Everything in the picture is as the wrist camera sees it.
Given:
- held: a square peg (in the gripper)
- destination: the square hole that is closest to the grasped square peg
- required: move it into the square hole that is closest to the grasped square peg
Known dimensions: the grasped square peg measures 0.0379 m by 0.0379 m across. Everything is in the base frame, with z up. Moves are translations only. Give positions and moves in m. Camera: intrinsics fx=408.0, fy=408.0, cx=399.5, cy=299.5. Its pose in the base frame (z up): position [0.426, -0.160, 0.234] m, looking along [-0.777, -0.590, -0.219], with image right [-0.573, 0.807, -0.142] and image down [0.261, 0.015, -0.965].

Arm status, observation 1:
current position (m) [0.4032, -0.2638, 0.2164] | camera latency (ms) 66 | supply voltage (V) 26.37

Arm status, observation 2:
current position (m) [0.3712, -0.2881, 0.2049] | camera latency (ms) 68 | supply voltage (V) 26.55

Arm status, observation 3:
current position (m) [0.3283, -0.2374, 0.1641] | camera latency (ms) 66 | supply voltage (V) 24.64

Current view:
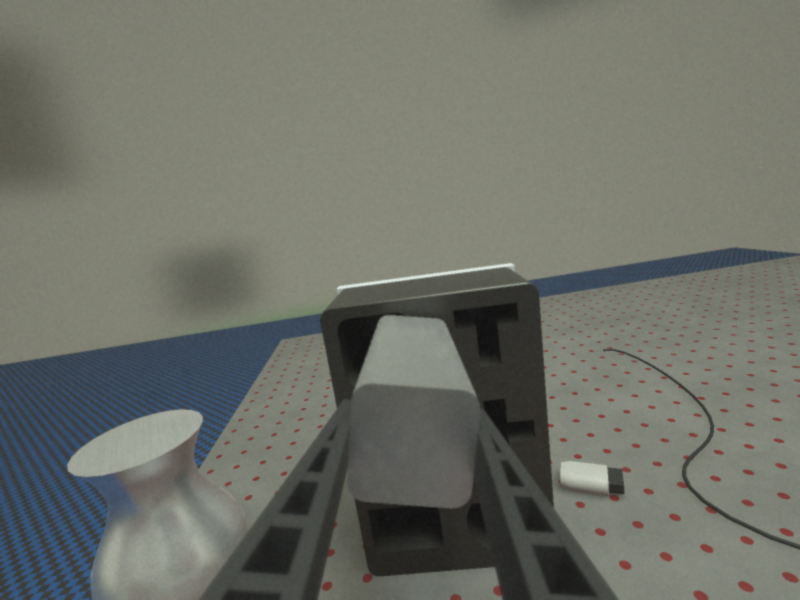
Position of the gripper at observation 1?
[0.4032, -0.2638, 0.2164]
